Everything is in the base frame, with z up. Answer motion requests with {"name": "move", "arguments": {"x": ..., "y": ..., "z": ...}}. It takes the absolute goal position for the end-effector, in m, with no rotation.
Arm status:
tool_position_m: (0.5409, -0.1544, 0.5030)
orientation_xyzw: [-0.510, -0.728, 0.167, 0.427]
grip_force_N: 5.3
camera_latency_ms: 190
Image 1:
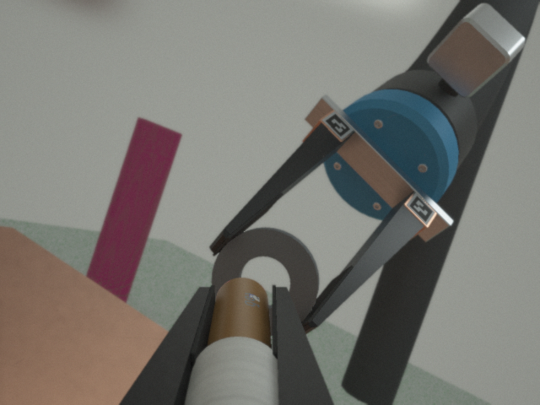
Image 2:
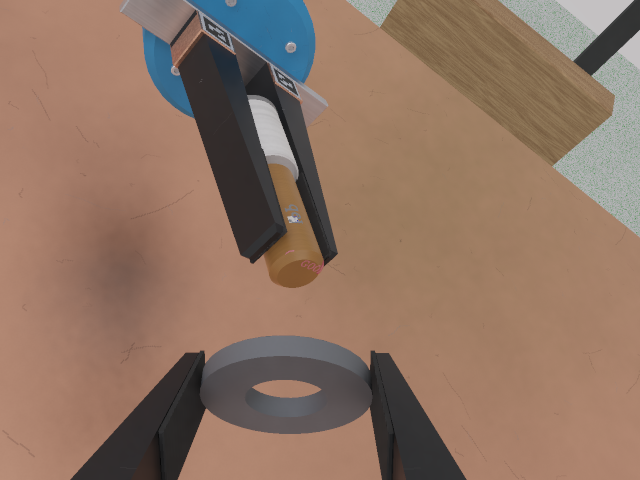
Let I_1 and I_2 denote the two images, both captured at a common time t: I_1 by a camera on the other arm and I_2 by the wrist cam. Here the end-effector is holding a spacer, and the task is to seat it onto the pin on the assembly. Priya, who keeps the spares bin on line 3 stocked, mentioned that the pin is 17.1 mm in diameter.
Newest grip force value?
5.3 N
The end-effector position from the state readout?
(0.5409, -0.1544, 0.5030)
